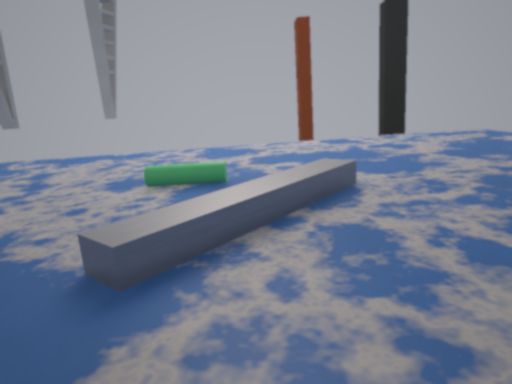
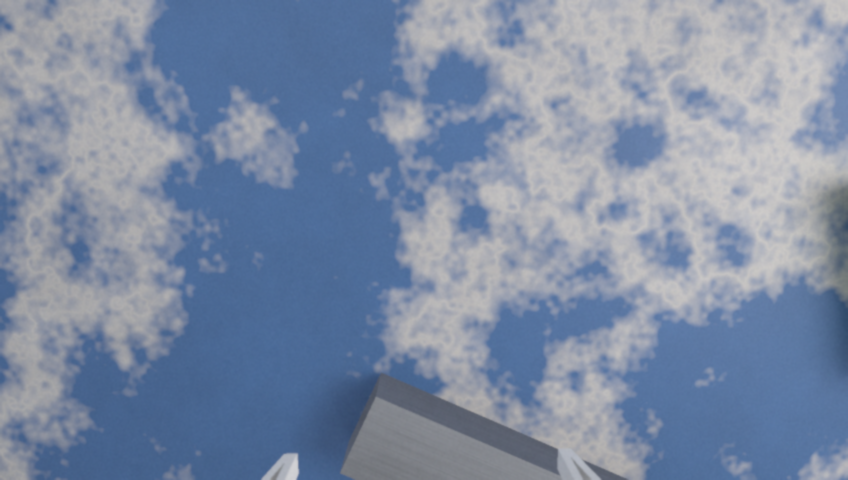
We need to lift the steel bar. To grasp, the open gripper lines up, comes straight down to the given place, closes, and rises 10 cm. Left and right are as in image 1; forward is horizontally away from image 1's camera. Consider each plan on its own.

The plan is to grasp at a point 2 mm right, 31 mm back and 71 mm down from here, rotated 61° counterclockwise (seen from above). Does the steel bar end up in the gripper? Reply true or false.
false

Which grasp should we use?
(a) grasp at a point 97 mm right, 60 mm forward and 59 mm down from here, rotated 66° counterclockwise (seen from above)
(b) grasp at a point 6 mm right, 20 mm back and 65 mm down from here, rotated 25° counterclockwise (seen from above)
(a)

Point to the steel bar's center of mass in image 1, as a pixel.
[258, 201]
